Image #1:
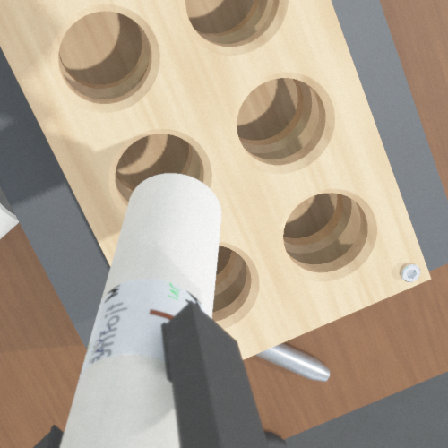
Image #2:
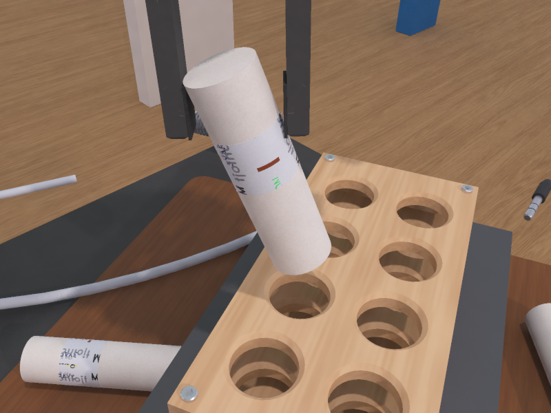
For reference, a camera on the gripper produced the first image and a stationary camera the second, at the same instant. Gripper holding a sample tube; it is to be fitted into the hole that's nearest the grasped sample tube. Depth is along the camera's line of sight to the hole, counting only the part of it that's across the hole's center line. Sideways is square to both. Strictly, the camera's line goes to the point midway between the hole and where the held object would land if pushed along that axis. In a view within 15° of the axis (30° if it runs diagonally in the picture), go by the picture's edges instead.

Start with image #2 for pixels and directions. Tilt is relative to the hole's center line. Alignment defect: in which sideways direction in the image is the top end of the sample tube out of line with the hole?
Left

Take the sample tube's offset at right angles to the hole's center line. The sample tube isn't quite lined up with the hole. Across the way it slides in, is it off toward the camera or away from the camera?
toward

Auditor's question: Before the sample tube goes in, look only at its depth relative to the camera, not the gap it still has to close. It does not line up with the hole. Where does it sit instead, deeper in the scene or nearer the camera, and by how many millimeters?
Nearer the camera, 0.9 mm
